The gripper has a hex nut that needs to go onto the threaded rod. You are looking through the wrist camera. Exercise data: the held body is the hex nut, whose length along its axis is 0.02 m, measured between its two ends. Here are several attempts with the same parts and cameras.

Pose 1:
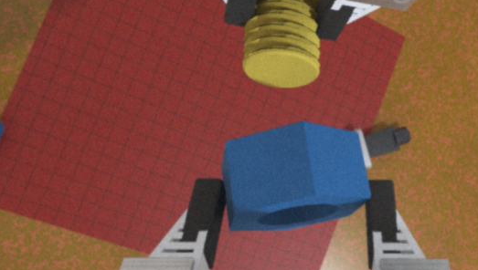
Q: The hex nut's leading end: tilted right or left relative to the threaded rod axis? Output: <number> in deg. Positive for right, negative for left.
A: -10

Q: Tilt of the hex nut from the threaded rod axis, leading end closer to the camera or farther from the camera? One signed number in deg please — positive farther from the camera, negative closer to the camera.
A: 2

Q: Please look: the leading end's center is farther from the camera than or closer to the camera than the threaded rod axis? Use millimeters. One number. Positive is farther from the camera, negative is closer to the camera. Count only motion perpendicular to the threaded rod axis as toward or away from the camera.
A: 4.7

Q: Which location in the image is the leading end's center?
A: [287, 150]

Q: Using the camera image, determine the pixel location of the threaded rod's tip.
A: [281, 72]

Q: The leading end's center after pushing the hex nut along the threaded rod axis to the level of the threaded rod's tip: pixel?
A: [290, 79]

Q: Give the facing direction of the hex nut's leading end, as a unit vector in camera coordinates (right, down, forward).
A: [-0.18, -0.95, 0.24]

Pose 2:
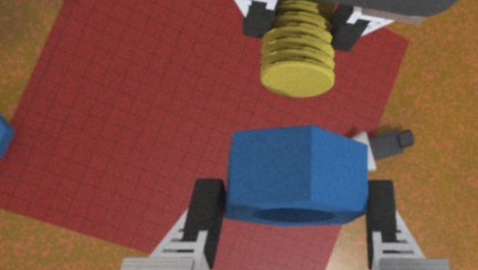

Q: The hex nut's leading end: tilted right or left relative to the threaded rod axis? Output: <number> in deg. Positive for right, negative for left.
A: 0

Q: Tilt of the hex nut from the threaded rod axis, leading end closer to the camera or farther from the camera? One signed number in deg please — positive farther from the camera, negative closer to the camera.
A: 0

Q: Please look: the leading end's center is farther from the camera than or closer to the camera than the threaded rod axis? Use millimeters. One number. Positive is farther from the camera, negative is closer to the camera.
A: 0.0

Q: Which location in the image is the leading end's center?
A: [295, 149]

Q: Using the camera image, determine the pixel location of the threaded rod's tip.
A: [297, 82]

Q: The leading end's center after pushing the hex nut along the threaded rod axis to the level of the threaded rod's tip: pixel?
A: [297, 82]

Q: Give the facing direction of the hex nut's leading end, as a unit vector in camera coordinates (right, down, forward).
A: [0.00, -0.97, 0.23]

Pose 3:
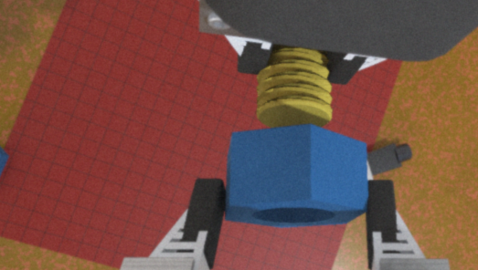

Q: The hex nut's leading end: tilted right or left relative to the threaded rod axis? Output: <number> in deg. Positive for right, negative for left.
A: 0

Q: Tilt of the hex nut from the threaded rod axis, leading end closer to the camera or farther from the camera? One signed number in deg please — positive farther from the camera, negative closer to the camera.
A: 0

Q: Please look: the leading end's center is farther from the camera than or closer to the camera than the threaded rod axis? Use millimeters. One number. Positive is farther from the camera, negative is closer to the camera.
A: 0.0

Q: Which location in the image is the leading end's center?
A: [294, 149]

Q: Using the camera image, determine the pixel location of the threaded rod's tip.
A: [294, 118]

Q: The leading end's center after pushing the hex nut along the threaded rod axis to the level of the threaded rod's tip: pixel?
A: [294, 118]

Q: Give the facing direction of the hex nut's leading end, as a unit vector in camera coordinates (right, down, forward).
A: [-0.02, -0.97, 0.24]

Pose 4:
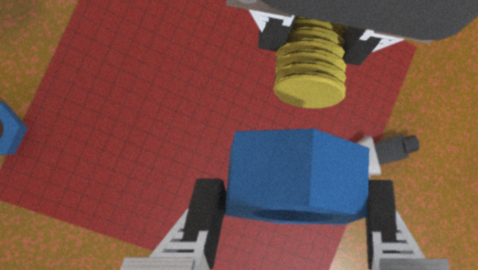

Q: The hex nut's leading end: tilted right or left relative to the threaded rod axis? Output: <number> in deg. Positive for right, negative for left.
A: 1

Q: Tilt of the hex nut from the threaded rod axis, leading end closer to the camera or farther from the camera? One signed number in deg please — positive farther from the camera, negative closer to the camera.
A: -2

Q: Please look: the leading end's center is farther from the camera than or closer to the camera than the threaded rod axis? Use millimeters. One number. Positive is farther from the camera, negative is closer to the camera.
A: -6.1

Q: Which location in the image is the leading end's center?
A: [297, 149]

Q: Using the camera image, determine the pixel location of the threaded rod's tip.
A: [309, 95]

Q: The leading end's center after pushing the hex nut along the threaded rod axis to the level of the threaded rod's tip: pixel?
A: [300, 86]

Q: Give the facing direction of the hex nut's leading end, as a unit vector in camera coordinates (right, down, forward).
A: [0.04, -0.98, 0.20]

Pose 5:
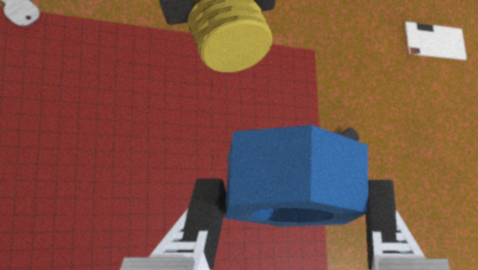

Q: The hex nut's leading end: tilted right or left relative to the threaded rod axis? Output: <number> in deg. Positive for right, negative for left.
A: 24

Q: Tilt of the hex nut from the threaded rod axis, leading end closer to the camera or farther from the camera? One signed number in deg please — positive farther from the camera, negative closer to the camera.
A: -5

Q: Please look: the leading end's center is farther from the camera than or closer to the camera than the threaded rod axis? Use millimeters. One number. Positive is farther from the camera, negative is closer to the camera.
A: 6.6

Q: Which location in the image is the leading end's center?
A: [295, 149]

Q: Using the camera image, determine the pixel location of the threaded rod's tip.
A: [238, 49]

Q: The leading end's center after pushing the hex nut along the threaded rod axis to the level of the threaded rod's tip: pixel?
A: [254, 56]

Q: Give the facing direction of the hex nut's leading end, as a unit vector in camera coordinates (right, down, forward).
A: [0.00, -0.97, 0.23]

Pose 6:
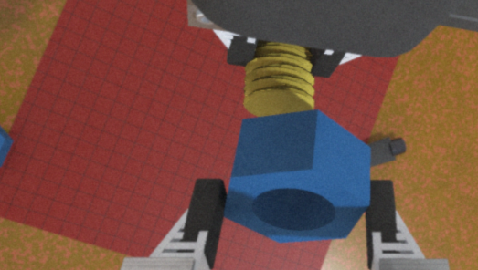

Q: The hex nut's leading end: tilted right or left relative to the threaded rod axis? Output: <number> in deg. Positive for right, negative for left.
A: 4

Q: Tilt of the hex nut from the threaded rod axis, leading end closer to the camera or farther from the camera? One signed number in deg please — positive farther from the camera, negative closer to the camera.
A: 19

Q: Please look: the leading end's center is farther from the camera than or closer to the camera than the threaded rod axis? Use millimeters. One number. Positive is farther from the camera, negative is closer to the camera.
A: -6.4

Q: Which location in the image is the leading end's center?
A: [300, 154]

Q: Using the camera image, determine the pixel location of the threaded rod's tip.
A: [279, 108]

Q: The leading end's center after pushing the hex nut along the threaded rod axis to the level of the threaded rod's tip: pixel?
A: [301, 101]

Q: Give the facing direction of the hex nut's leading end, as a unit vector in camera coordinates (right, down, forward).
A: [0.04, -0.84, 0.54]

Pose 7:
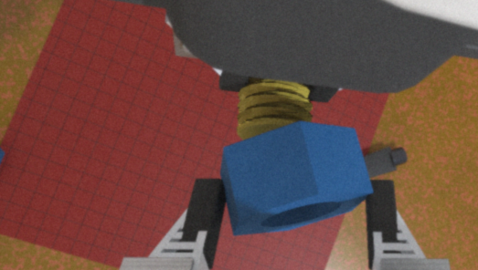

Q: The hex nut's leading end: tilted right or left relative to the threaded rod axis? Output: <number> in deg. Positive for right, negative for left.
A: -15

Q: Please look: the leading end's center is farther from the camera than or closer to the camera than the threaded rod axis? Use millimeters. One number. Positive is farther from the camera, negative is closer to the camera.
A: -3.8

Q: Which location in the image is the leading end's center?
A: [285, 150]

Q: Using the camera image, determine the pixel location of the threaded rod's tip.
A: [274, 136]

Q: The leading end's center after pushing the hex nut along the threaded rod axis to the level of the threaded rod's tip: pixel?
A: [286, 133]

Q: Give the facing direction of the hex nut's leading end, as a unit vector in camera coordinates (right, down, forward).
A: [-0.26, -0.94, 0.22]

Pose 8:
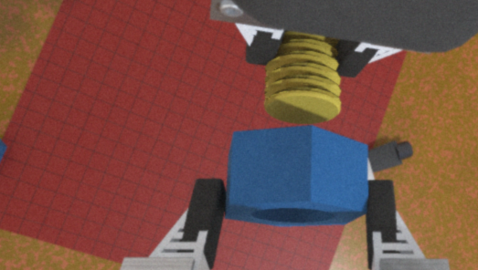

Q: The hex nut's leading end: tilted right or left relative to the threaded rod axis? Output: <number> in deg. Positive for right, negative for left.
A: 1

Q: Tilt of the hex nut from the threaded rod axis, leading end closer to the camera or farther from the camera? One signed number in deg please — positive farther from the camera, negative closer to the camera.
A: 0

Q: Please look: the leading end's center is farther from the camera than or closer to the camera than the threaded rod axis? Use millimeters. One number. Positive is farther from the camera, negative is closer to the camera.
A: 2.4

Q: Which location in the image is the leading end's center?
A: [295, 149]

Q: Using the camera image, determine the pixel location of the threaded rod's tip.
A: [302, 111]

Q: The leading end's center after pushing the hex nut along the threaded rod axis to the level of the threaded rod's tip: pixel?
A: [296, 113]

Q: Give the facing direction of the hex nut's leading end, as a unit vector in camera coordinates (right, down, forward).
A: [0.00, -0.97, 0.23]
